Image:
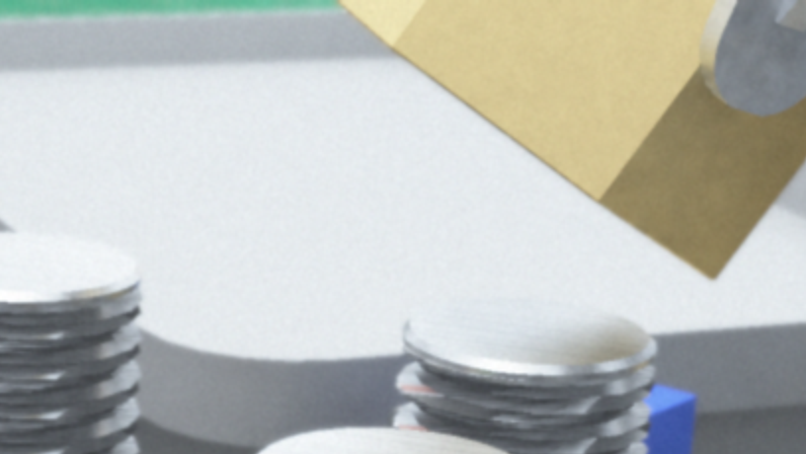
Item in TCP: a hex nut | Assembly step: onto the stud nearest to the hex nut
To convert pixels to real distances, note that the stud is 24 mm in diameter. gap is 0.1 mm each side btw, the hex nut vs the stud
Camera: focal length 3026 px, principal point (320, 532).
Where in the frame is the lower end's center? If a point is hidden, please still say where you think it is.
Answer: (519, 138)

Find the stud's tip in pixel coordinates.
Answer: (529, 330)

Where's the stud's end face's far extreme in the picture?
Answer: (531, 298)

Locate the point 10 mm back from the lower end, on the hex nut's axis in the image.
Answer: (585, 49)

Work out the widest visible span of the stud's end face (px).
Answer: 240 px

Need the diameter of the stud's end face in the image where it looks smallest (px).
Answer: 66 px

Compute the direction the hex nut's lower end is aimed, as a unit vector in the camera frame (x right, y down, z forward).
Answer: [-0.59, 0.79, 0.17]

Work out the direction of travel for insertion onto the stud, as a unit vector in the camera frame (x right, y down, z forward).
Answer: [-0.05, 0.94, 0.34]

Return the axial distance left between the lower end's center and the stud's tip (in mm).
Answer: 15.4 mm

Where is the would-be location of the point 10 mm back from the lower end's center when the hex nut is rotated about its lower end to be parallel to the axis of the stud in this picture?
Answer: (527, 30)

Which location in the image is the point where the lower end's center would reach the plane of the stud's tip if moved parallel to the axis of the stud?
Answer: (507, 300)

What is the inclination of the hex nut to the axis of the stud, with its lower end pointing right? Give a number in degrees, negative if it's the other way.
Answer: -32

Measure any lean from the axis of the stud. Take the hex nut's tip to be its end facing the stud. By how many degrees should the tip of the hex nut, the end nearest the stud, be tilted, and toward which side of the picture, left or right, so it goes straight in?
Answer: 32° to the right

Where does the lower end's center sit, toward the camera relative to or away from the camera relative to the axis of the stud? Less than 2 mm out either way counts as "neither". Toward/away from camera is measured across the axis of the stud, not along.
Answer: away

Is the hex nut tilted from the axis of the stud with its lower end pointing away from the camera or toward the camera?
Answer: toward

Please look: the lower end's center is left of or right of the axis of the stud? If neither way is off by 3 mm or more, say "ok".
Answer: ok

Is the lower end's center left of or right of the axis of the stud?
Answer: left
